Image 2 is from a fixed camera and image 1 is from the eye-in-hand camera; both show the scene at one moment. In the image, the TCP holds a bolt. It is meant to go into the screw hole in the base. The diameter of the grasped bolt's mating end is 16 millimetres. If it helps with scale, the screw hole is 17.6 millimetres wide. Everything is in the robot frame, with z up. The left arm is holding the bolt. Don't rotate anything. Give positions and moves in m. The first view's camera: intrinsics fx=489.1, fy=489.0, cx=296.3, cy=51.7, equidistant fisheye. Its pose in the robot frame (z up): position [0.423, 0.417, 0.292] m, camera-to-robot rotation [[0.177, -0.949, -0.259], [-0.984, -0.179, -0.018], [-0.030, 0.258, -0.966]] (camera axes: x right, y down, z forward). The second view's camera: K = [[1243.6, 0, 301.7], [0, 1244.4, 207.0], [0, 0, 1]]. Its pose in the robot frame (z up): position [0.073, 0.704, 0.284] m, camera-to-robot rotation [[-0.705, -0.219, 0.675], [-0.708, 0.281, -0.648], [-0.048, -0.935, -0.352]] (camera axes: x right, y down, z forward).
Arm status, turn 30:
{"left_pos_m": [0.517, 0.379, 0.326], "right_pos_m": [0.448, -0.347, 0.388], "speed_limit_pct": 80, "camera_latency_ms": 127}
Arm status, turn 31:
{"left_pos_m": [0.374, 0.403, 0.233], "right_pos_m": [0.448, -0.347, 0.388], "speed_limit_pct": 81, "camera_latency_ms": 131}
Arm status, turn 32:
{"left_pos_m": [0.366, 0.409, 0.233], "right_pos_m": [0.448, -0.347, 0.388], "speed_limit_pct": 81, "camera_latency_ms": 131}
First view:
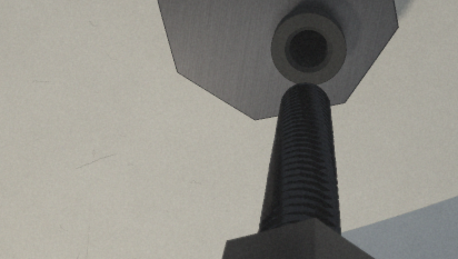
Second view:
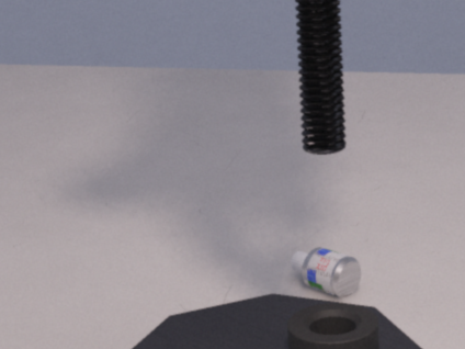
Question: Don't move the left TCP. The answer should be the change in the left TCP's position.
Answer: [0.000, 0.000, 0.000]
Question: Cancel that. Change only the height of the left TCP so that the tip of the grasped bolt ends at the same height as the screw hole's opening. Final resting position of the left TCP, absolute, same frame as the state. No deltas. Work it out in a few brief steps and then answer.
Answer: Now at [0.366, 0.409, 0.233]
Move by [0.000, 0.000, -0.068]
x: 0.366 + 0.000 = 0.366
y: 0.409 + 0.000 = 0.409
z: 0.233 - 0.068 = 0.165
Answer: [0.366, 0.409, 0.165]
